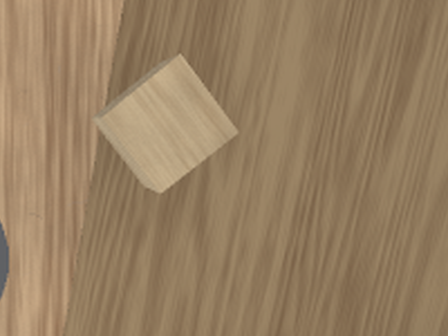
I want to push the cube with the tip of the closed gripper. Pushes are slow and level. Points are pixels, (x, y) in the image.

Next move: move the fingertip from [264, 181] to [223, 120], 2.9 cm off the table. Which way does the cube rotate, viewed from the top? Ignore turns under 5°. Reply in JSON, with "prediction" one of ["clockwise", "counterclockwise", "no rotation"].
{"prediction": "counterclockwise"}

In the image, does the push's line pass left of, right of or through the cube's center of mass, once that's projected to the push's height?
Right of it

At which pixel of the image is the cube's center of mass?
[160, 124]

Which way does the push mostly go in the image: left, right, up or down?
up
